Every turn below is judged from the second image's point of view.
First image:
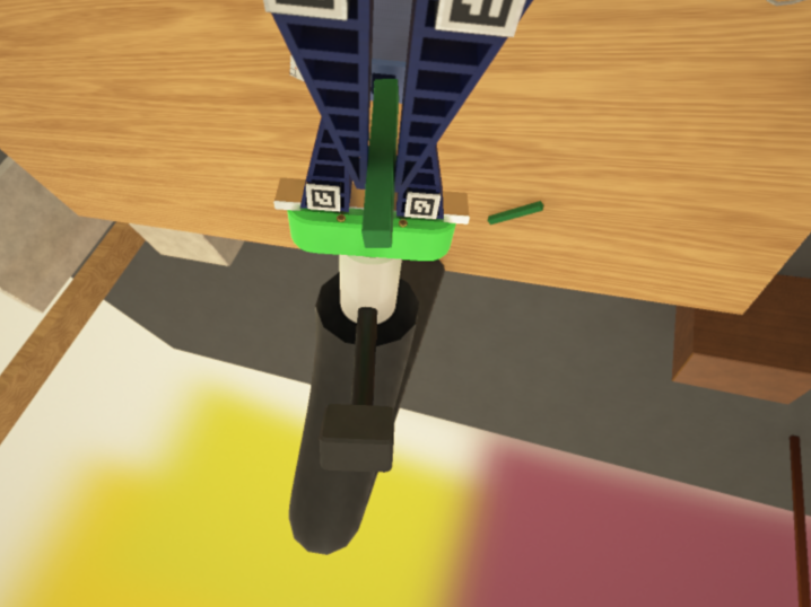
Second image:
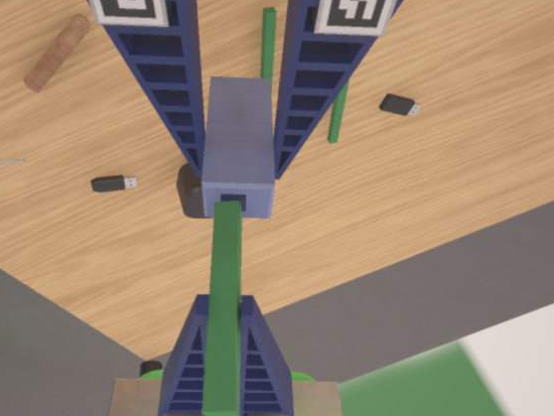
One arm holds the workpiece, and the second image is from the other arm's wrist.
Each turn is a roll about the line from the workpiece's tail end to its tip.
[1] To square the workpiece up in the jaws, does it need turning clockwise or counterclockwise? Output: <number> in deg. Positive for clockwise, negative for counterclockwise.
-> +8
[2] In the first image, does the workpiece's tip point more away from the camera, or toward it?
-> away
